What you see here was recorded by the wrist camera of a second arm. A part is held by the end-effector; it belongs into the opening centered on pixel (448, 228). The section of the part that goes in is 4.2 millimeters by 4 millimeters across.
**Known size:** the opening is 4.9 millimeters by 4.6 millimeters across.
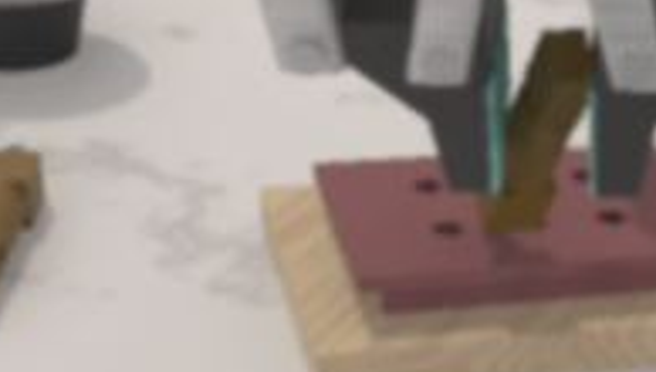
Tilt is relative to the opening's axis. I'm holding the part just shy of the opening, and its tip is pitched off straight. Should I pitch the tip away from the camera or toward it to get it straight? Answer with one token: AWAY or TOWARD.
TOWARD
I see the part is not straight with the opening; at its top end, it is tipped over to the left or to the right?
It is tipped to the right.
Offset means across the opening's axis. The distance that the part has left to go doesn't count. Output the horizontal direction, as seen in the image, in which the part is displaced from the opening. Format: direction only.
right
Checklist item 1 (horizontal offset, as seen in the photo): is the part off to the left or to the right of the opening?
Right
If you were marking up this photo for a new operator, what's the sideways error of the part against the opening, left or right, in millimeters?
Right, 6 mm
